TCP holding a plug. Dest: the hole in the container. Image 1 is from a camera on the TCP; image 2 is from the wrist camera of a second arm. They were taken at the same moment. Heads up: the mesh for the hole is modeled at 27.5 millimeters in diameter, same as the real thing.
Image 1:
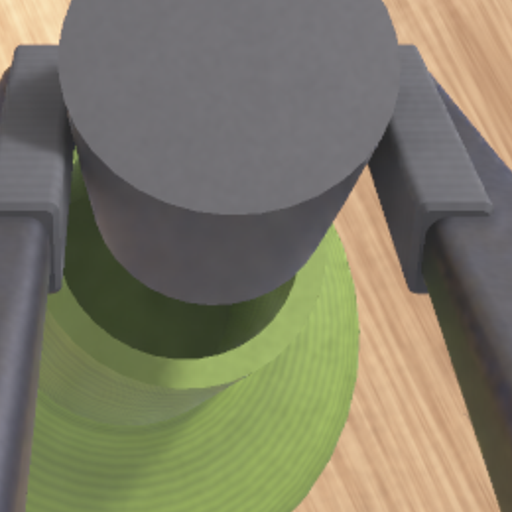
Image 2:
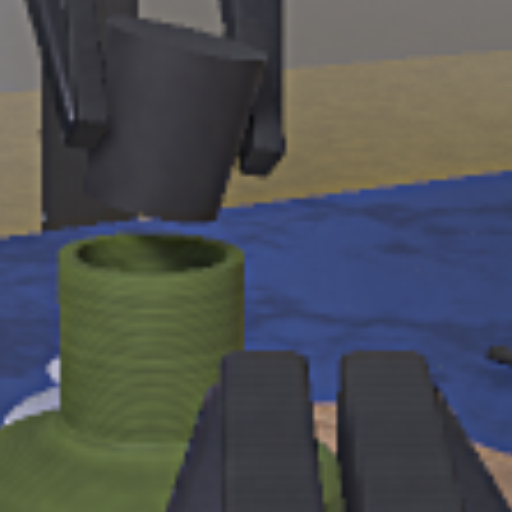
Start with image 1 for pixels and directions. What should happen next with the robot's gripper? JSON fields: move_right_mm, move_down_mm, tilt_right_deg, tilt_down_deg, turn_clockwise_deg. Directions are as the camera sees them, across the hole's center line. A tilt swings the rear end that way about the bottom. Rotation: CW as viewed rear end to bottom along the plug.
{"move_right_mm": -1.0, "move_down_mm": 1.9, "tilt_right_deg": 11, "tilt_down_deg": 5, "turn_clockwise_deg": 0}
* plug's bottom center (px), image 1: x=210, y=189
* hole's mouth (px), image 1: x=179, y=232
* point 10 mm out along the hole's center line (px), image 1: x=201, y=206
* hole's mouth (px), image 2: x=151, y=253
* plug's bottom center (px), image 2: x=150, y=201
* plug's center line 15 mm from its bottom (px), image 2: x=169, y=119
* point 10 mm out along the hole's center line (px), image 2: x=152, y=198
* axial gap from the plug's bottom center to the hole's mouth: 1.0 cm
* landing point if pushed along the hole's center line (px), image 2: x=149, y=256
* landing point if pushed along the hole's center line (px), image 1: x=188, y=216

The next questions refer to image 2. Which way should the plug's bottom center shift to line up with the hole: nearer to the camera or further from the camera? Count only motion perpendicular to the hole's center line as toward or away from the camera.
further

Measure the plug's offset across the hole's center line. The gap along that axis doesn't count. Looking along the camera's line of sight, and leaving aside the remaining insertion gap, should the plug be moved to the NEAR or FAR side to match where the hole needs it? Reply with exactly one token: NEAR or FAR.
FAR
